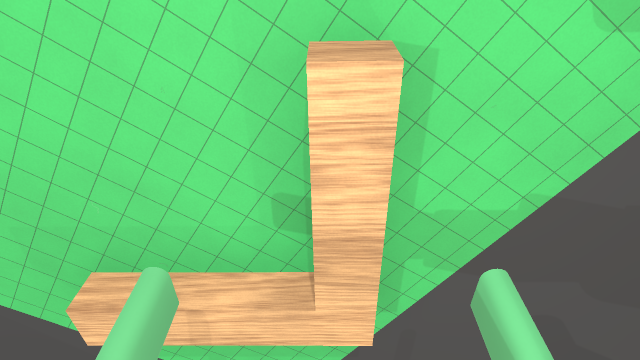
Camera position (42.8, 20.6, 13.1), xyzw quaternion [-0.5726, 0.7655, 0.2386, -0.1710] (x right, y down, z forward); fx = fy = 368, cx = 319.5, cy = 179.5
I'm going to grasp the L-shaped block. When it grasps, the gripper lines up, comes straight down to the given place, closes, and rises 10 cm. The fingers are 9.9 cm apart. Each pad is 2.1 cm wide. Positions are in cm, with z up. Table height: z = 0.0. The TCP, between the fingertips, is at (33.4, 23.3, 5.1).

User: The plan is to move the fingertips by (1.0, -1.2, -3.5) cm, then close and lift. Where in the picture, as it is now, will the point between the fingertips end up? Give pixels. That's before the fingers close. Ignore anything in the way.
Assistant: (346, 195)

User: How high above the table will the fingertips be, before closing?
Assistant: 1.5 cm

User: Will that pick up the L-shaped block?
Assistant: Yes.

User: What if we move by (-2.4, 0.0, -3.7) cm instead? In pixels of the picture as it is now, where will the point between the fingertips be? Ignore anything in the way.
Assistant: (339, 257)

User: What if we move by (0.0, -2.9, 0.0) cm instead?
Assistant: (413, 273)

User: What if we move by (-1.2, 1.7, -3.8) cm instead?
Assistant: (295, 245)

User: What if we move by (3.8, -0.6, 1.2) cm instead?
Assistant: (302, 225)
